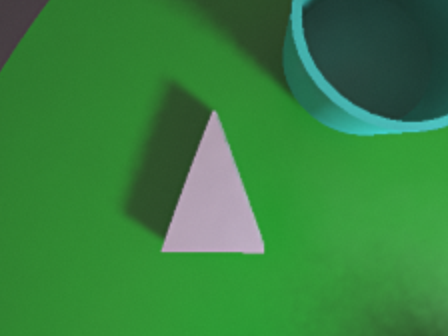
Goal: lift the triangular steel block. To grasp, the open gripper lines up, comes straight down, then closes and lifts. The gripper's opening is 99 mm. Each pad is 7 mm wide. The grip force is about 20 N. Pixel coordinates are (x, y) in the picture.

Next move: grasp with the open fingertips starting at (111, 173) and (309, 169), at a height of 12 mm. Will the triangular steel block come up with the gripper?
Yes.
